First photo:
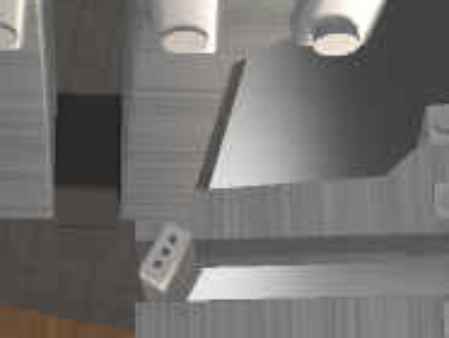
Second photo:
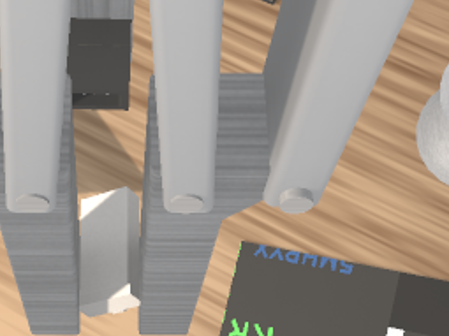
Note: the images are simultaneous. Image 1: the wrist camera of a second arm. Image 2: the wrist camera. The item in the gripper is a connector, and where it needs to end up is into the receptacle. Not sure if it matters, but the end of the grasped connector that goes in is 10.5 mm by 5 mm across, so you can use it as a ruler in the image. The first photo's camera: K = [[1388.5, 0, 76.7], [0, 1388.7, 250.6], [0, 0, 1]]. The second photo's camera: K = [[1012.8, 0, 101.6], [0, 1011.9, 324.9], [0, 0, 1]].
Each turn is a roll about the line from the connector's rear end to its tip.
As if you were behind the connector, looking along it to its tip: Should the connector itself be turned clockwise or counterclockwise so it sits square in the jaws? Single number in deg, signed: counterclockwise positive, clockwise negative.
-31

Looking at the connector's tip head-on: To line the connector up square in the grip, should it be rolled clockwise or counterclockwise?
Counterclockwise

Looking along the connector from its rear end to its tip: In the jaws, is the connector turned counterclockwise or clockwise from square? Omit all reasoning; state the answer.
Counterclockwise

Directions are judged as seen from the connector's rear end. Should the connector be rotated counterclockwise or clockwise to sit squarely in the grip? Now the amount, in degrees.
Clockwise, 31 deg
